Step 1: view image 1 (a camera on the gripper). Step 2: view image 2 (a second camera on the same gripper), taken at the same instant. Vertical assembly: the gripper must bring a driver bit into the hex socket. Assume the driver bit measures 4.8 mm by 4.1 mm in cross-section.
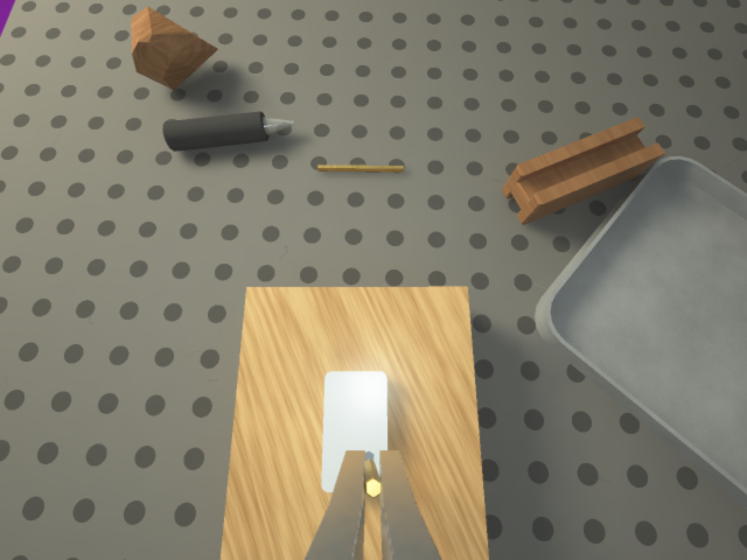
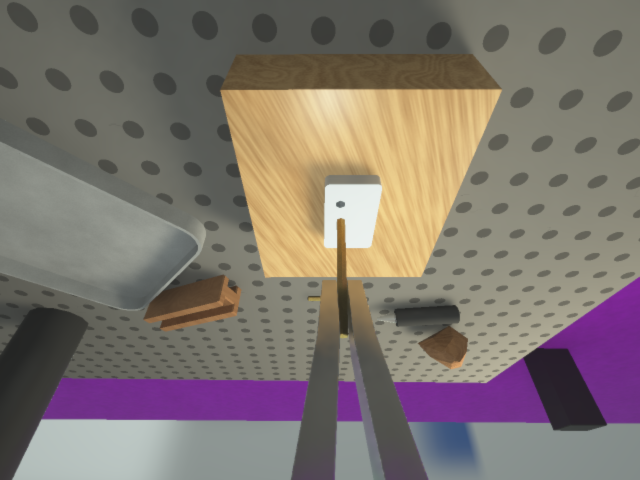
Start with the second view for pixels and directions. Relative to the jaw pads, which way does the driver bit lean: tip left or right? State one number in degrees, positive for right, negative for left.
1
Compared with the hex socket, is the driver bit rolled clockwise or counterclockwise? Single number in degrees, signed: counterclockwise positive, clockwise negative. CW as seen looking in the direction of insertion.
0
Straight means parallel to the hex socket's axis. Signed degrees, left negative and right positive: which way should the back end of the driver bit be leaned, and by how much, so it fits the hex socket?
+2°
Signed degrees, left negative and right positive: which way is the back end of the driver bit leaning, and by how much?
-2°
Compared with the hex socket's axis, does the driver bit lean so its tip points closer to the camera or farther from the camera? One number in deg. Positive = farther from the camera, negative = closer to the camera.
-5
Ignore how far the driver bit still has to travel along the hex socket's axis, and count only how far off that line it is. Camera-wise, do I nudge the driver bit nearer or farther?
farther
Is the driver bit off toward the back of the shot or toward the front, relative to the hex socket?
Toward the front
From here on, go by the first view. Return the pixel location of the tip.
[369, 464]
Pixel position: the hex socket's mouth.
[368, 457]
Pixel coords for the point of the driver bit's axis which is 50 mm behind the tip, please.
[372, 482]
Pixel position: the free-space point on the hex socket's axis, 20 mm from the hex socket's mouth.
[368, 466]
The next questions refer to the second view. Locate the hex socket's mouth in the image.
[340, 204]
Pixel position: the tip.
[340, 220]
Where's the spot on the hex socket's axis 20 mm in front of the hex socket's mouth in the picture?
[342, 232]
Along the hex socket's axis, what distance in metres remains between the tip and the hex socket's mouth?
0.0125 m
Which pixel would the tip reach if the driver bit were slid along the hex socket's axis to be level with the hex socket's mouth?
[339, 203]
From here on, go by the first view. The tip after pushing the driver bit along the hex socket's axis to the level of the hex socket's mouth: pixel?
[369, 459]
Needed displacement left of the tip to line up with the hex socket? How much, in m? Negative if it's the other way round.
0.0004
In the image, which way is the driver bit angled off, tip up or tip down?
Tip down
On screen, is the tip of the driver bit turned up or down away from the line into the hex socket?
down
